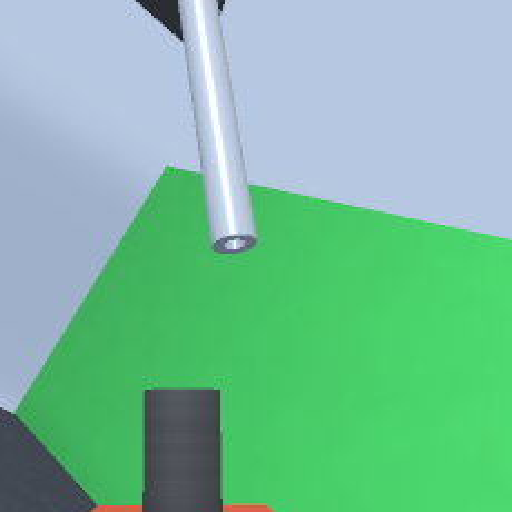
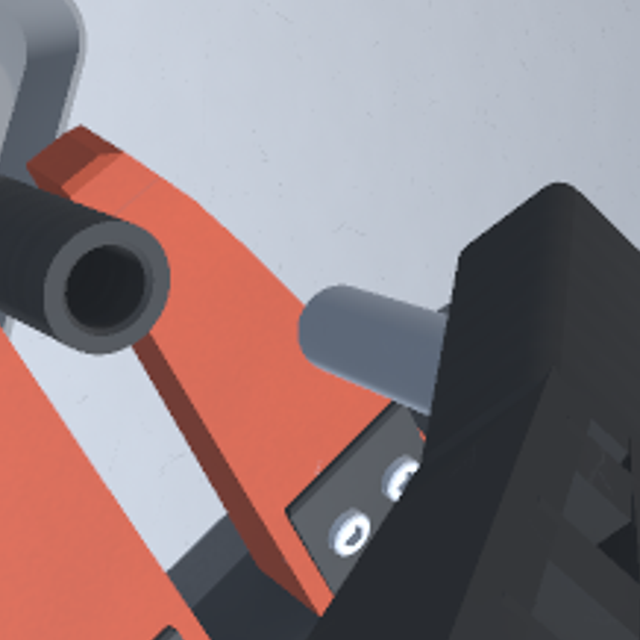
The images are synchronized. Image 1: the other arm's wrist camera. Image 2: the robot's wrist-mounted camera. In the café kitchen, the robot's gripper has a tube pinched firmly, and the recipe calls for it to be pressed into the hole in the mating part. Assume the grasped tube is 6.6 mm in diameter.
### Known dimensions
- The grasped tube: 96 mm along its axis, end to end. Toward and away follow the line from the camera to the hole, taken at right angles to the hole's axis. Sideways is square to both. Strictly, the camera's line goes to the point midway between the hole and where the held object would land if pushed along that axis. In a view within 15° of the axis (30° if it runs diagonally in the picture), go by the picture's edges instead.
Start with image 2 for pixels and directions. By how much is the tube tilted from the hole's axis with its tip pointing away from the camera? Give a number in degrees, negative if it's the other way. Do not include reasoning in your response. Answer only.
13
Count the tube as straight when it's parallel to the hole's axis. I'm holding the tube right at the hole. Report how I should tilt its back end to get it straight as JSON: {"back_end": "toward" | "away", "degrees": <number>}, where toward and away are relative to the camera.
{"back_end": "away", "degrees": 13}
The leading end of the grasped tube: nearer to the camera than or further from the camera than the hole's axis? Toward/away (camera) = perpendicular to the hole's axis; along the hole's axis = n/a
Further
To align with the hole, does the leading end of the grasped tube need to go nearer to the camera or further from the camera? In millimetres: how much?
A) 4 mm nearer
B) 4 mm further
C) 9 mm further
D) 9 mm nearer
D
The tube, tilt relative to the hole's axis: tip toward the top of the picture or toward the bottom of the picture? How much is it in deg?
0°
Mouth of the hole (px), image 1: [182, 390]
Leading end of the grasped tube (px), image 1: [234, 244]
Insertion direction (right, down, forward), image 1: [0.00, 0.96, -0.29]
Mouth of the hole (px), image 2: [108, 287]
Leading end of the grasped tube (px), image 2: [339, 328]
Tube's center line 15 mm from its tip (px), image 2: [410, 354]
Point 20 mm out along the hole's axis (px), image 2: [225, 339]
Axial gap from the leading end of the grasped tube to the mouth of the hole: 20 mm
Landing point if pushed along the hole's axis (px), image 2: [217, 280]
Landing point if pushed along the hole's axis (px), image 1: [237, 387]
